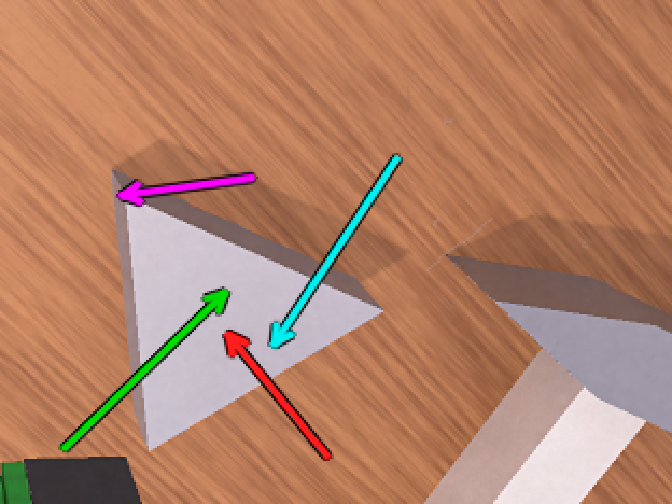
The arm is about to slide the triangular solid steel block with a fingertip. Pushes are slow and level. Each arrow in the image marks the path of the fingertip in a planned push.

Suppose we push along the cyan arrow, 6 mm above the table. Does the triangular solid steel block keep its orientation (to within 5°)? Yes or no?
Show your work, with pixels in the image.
The push goes from [397, 158] to [274, 344].
In the image, it goes mostly down.
The center of mass is at [209, 305]. Projected to the push's height, it's at [206, 300].
The push's line passes right of the center of mass.
Pushing down, right of the center of mass, turns it clockwise.
Answer: No
